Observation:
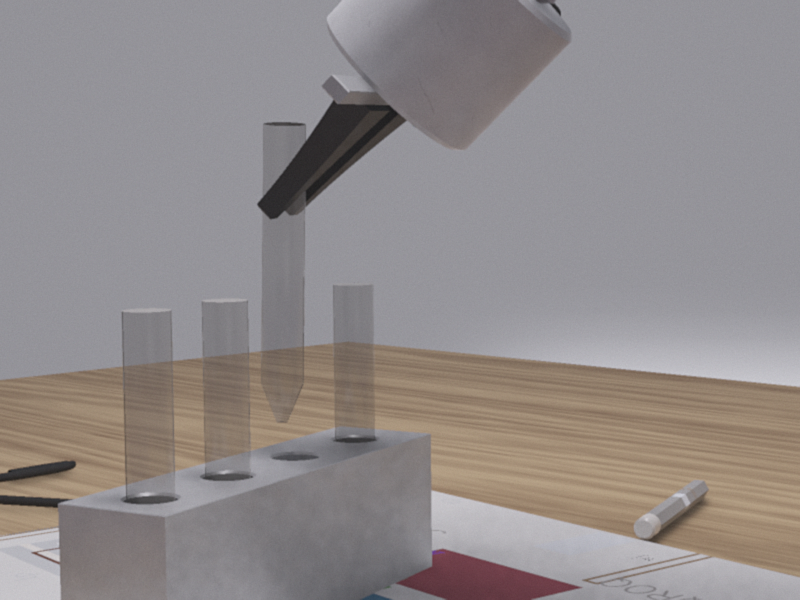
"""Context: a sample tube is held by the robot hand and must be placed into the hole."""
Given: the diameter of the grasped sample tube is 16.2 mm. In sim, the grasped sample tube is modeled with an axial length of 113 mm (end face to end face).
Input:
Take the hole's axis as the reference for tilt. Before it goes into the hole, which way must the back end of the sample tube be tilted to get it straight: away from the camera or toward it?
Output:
The back end must be tilted 4° toward the camera.
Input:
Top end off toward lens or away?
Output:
away
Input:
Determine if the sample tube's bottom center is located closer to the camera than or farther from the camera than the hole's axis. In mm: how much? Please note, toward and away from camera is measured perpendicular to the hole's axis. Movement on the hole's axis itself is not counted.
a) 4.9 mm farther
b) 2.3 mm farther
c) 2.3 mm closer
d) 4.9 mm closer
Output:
a
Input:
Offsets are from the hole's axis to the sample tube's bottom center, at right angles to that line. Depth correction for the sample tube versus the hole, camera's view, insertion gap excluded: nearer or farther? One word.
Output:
nearer
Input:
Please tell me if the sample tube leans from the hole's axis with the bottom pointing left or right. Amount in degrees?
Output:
Left, 1 degree
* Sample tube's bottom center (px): (282, 422)
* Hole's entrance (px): (295, 456)
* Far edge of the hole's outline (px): (295, 452)
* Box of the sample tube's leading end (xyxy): [276, 421, 287, 422]
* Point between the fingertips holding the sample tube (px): (276, 210)
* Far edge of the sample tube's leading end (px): (282, 421)
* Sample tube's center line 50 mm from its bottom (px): (283, 290)
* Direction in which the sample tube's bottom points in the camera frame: [-0.01, 1.00, 0.01]
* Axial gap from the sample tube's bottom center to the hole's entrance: 12.2 mm
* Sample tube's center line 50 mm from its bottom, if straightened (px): (279, 290)
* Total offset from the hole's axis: 6.9 mm
